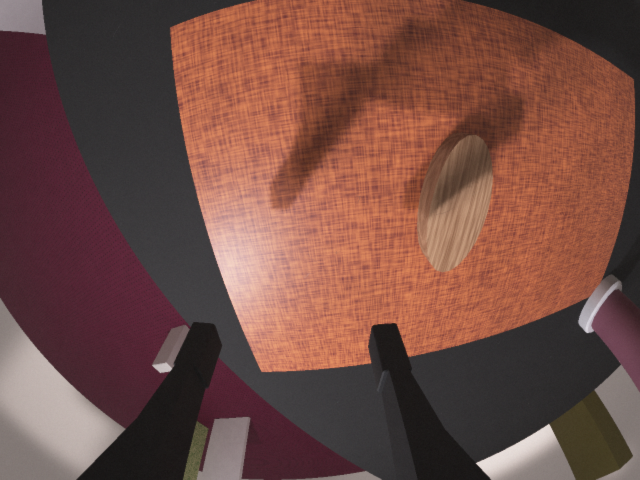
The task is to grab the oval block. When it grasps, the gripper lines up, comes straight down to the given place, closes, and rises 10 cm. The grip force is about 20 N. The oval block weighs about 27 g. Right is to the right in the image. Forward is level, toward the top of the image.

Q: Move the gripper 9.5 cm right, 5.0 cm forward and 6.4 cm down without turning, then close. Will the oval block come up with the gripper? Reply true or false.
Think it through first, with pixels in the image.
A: Open fingertips: (409, 182) and (495, 188)
Their height above the table: 0.5 cm
Way in: clear.
The fingers overlap it by 1.1 cm from their tips.
Width at the pads: 4.0 cm
Once gripped, the pads press on it about 5° from head-on.
Weight: about 27 g
Center of mass: (454, 204), 1.1 cm horizontally from the middle of where it's gripped
The pads can hold that.
Answer: true

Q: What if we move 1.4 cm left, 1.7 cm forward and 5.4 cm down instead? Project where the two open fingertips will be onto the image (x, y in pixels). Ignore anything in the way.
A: (217, 245) and (329, 244)

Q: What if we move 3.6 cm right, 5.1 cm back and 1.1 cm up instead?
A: (306, 416) and (423, 405)
